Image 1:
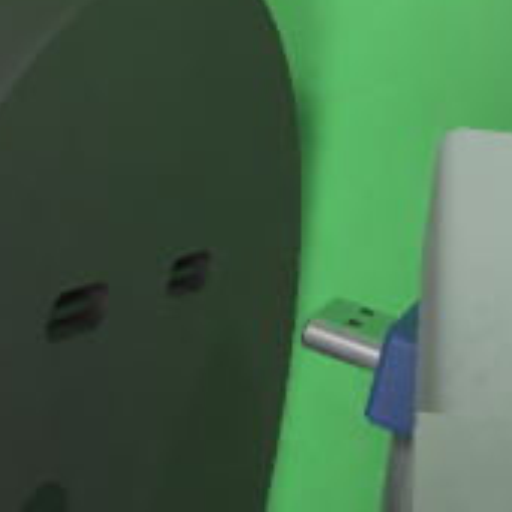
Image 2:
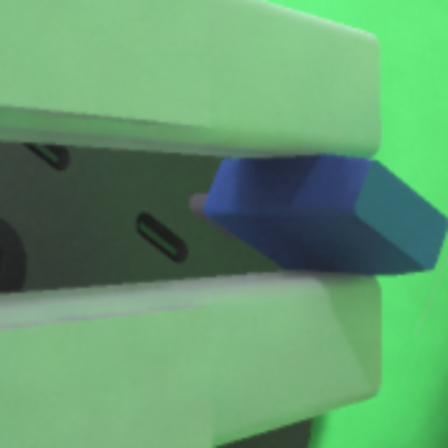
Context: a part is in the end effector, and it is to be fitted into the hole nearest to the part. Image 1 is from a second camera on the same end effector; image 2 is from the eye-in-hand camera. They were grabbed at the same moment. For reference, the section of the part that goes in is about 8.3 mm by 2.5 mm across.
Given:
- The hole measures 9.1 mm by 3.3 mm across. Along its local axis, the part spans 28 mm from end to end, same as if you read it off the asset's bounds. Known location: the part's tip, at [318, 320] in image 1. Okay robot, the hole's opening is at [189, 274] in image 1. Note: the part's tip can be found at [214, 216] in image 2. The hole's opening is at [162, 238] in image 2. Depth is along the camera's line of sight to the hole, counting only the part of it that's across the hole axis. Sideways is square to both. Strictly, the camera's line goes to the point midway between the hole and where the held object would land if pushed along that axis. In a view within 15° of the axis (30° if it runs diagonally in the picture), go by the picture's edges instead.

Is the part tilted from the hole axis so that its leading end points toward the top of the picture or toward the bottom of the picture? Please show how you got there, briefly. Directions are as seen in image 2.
Leading end at [214, 216]
20 mm back along its center line: [342, 216]
If it were straight, that would be at [353, 187]
The difference has a component of 26.5 px toward the bottom of the picture
At about 9.97 px/mm, that's 26.5 / 9.97 = 2.7 mm
Its tail end leans asin(2.7 / 20) = 8° that way, so its leading end points toward the top of the picture
Answer: Up

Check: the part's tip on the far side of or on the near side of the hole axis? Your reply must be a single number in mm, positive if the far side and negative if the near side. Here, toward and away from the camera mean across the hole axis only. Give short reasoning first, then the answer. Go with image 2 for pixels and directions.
Image 2: leading end at [214, 216], hole at [162, 238]
Image 1: leading end at [318, 320], hole at [189, 274]
Let g be the gap along the axis, d the offset away from image 2's camera, and s the offset downward in image 2
s ≈ -1.2 mm
In image 2 it looks 6.2 mm out along the axis: 0.68 g + 0.73 d = 6.2
In image 1 it looks 10.9 mm out along the axis: 0.94 g + 0.22 d + 0.27 s = 10.9
Solving: g = 12.7 mm, d = -3.4 mm
Answer: -3.4

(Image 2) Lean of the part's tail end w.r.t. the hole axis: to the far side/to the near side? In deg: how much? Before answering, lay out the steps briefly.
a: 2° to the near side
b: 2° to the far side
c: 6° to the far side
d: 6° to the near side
If it were straight, the part would be seen about 46° from end-on
It's seen about 40° from end-on
Its tail end leans 46 - 40 = 6° to the near side, so its leading end points to the far side
Answer: d

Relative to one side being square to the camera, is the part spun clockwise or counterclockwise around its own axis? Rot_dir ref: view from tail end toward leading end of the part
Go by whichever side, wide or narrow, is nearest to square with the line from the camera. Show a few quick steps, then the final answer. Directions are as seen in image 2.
Across its leading end, its midline runs from [210, 226] to [218, 207]
Square to the camera, that would run from [214, 228] to [214, 205]
So it's rolled about 28° clockwise
Answer: Clockwise

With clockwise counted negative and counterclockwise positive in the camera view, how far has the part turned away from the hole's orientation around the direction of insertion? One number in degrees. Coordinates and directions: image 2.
+5°

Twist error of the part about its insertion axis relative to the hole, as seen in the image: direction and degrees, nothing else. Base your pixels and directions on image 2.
counterclockwise 5°

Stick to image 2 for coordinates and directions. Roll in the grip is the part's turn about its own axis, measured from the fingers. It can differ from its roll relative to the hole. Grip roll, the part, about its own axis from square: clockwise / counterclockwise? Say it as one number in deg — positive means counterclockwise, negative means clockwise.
-28
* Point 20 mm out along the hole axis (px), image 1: [416, 307]
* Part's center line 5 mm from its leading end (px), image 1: [375, 340]
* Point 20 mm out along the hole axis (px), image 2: [284, 212]
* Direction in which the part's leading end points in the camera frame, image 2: [-0.68, -0.01, 0.73]
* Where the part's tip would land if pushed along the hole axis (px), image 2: [139, 233]
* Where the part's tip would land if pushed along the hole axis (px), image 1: [171, 298]
